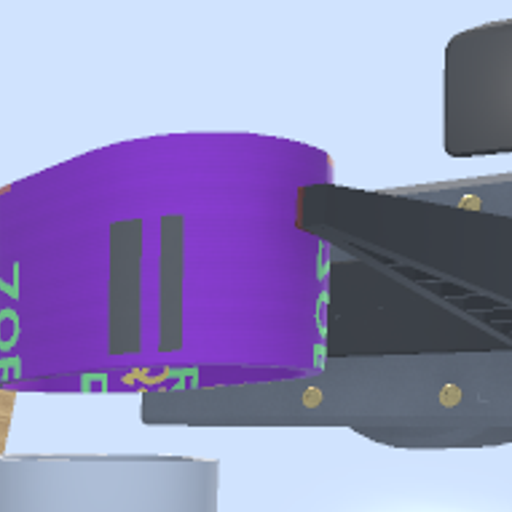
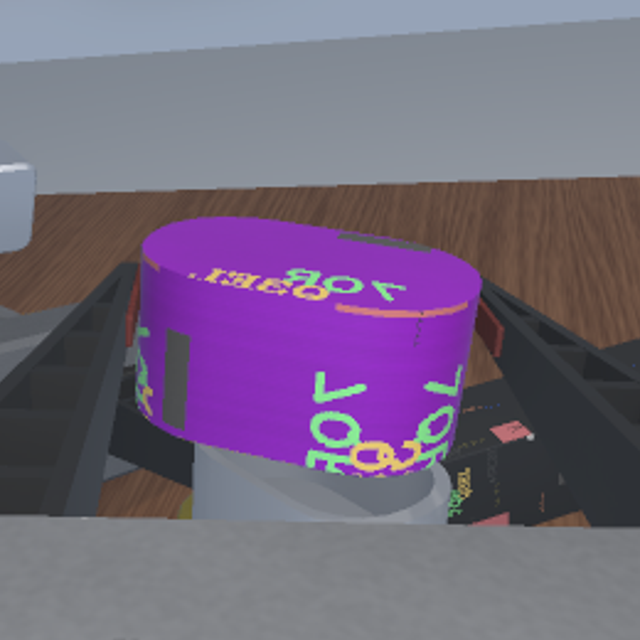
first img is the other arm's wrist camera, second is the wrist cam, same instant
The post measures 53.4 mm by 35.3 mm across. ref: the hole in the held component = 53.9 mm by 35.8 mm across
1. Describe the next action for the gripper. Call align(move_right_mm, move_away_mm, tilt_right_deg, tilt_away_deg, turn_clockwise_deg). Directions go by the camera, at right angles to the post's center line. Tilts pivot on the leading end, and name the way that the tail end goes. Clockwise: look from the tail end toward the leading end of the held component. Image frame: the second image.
align(5.2, 5.9, -2, 1, 32)

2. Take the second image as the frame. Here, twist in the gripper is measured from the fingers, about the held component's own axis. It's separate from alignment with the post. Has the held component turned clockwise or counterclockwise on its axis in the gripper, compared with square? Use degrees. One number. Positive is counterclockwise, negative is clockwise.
-18

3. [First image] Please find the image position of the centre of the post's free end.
(96, 457)

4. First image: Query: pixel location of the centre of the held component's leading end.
(146, 381)

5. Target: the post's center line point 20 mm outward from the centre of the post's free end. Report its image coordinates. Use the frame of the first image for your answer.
(99, 329)

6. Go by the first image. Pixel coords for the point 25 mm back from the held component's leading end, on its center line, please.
(148, 217)

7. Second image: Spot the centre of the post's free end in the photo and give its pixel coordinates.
(318, 454)

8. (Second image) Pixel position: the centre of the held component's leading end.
(293, 408)

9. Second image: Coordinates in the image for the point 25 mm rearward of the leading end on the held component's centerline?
(307, 280)

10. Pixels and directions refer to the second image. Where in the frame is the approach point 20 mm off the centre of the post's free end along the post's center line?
(325, 359)

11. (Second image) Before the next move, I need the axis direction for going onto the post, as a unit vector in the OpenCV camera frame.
[-0.04, 0.93, 0.35]

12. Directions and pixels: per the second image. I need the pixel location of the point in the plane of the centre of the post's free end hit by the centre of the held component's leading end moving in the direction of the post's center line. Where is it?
(289, 466)

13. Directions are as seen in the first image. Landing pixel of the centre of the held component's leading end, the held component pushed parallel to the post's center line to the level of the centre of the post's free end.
(143, 457)
